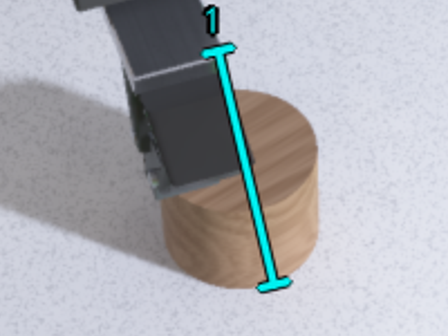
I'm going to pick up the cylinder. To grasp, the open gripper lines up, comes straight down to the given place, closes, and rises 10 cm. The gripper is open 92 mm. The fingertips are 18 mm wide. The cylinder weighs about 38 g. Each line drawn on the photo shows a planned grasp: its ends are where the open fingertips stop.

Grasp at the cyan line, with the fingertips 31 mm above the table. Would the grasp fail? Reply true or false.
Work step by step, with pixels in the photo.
Open fingertips: (218, 50) and (274, 284)
Way in: clear.
The fingers overlap it by 5 mm from their tips.
Width at the pads: 46 mm
Once gripped, the pads press on it head-on.
Weight: about 38 g
Center of mass: (239, 189), 2 mm horizontally from the middle of where it's gripped
The pads can hold that.
Answer: false
